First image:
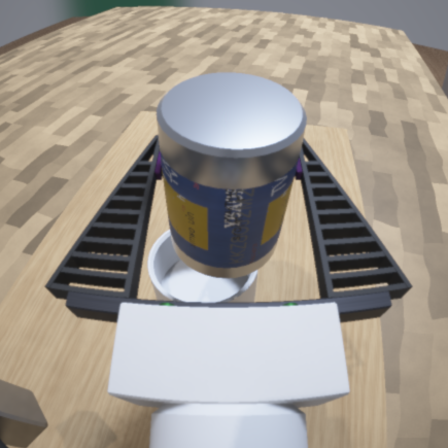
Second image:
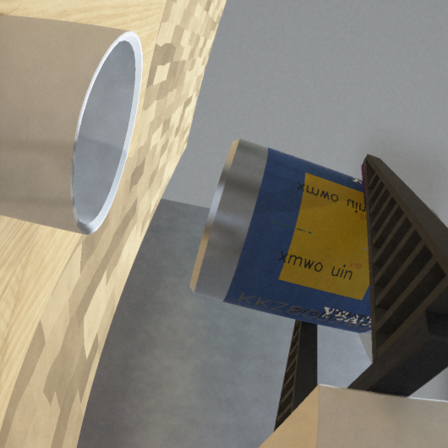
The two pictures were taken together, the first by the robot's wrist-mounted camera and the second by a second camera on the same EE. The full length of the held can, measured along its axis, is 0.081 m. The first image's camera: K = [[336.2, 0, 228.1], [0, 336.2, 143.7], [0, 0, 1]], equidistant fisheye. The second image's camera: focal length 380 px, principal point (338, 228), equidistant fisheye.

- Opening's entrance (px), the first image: (202, 259)
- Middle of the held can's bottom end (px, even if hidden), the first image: (224, 233)
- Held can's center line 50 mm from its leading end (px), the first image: (228, 164)
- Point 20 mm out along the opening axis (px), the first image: (201, 239)
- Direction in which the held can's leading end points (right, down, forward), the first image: [-0.04, 0.78, 0.62]
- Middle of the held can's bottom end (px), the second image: (209, 213)
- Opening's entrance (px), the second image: (111, 133)
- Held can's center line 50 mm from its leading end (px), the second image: (338, 251)
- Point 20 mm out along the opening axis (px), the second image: (162, 143)
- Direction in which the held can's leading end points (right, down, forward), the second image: [-0.91, -0.28, -0.32]
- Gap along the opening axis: 42.2 mm
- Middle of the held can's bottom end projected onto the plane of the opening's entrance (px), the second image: (97, 190)
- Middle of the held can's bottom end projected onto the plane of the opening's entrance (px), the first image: (225, 277)
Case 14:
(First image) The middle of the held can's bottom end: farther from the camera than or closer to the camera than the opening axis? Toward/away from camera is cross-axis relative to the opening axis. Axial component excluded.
Closer
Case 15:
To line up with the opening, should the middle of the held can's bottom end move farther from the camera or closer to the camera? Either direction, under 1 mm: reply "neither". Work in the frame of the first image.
Farther
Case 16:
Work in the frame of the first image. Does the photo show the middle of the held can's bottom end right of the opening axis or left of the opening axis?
Right
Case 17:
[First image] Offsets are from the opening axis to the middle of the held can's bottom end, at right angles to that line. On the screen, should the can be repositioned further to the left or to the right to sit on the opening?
It should be repositioned further to the left.
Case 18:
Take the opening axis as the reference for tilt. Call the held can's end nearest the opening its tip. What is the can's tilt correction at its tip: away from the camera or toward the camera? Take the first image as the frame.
The tip needs 5.5° toward the camera.
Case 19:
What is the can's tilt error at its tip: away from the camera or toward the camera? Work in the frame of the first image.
The tip is off by 5.5° away from the camera.
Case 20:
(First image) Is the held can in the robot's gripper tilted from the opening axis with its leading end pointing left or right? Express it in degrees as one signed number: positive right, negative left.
-2.1
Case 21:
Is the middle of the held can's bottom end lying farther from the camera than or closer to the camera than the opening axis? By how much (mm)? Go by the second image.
Closer, 2.5 mm
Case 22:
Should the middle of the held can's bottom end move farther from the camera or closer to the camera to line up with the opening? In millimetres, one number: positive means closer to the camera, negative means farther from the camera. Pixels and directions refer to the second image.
-2.5
